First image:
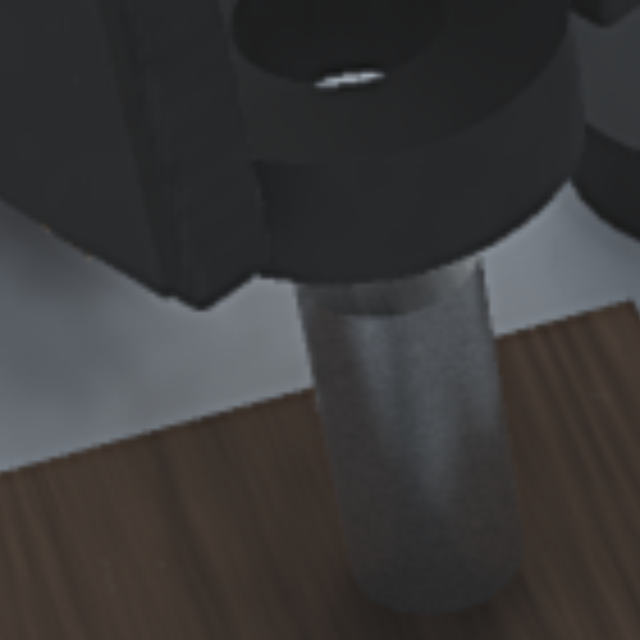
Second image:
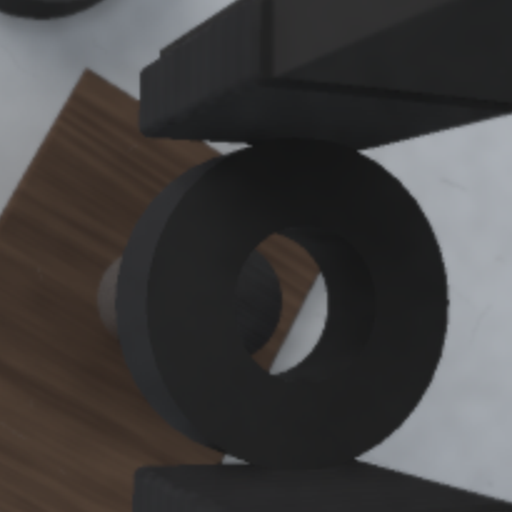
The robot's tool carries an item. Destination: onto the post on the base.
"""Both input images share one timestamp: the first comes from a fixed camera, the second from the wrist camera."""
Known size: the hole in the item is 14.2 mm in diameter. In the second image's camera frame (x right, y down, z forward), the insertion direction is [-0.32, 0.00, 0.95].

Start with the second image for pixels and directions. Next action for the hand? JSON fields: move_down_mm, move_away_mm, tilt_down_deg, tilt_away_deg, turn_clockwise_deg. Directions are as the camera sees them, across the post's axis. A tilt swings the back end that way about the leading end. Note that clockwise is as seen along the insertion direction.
{"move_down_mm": -0.2, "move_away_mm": 0.1, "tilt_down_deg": 0, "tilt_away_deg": 0, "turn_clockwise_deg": 0}

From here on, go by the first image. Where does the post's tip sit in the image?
(384, 254)

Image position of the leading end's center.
(361, 139)

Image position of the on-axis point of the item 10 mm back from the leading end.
(339, 19)

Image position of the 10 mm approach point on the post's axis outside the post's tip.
(364, 141)

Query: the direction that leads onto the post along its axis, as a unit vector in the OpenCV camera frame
[0.01, 0.66, 0.75]

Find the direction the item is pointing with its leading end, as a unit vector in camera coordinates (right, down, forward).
[0.01, 0.66, 0.75]

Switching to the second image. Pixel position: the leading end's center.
(262, 303)

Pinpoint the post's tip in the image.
(226, 301)

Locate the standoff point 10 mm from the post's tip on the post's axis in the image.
(263, 302)

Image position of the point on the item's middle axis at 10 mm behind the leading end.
(305, 304)

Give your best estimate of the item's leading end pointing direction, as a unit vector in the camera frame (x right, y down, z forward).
[-0.32, 0.01, 0.95]

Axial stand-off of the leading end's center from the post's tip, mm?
10 mm

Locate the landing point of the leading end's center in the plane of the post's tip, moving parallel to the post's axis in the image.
(225, 302)

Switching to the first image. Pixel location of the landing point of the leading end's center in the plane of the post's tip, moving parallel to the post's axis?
(381, 255)
